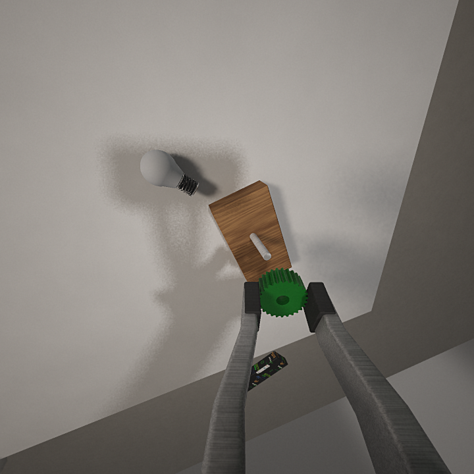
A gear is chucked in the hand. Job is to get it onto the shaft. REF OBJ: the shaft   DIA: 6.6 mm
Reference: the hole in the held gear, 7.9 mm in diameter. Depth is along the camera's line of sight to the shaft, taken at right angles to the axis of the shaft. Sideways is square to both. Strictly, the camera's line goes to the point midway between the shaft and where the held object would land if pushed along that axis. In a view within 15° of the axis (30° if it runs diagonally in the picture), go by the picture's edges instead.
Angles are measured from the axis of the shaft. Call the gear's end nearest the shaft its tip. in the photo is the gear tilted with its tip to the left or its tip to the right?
right
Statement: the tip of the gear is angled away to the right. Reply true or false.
true
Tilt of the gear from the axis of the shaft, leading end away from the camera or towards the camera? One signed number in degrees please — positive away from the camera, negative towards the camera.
9
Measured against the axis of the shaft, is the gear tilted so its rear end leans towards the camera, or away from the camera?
towards
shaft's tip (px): (267, 256)
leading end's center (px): (279, 286)
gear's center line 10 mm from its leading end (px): (282, 297)
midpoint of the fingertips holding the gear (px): (281, 292)
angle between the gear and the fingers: 11°
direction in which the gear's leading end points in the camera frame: [0.01, -0.47, 0.88]
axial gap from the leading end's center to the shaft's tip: 31.1 mm
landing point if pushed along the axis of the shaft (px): (261, 259)
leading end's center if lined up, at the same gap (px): (285, 283)
